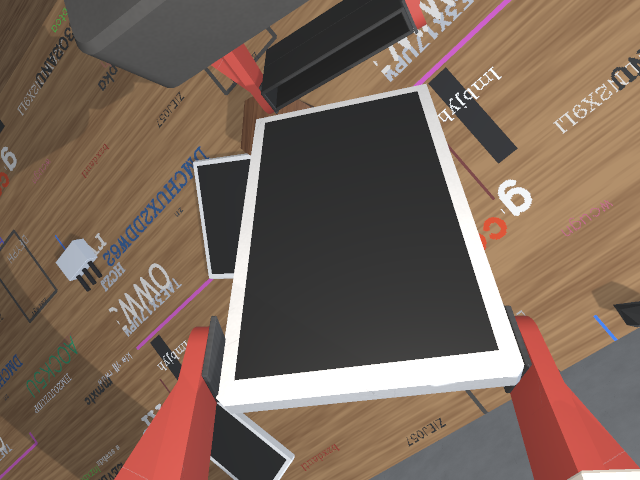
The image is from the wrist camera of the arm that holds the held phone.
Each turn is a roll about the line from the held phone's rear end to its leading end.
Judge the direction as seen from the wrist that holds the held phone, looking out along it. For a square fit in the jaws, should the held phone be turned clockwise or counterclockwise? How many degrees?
11° clockwise
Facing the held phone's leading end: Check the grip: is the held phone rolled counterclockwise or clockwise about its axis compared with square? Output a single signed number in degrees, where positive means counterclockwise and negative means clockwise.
-11
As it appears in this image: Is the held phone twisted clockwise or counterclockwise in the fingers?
Counterclockwise
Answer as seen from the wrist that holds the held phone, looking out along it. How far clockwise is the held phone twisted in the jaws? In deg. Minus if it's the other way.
-11
